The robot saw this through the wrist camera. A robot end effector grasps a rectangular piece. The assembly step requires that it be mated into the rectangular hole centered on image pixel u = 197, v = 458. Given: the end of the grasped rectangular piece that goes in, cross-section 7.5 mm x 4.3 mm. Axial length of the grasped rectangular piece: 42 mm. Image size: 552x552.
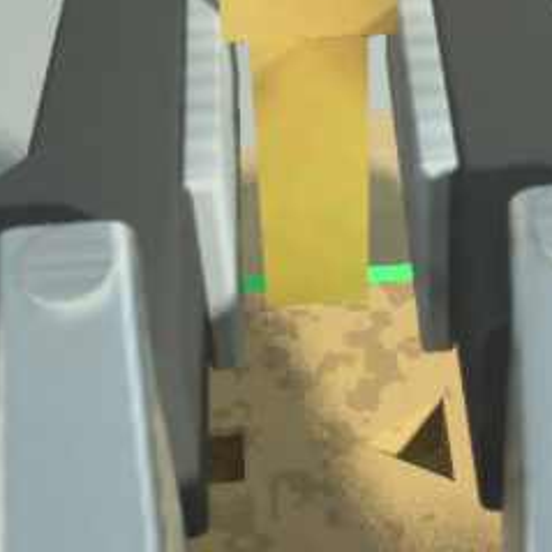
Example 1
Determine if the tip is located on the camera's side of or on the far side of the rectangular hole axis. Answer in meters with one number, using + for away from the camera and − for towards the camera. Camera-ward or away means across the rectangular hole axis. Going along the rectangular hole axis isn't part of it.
-0.003
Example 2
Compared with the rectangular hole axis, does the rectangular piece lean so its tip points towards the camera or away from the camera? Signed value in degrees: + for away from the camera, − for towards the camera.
1
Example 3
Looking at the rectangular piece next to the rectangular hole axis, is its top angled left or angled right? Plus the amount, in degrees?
0°
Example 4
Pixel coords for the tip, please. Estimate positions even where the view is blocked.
(316, 281)
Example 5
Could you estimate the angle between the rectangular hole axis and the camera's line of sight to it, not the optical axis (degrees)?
34°
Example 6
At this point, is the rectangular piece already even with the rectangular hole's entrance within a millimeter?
No
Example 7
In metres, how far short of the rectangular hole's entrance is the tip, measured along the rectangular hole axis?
0.025 m
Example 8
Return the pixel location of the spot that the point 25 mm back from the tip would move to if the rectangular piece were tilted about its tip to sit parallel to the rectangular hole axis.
(304, 32)
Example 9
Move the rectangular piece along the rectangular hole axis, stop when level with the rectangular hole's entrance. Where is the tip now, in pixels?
(325, 474)
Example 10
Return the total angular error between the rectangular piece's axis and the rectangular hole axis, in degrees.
1°
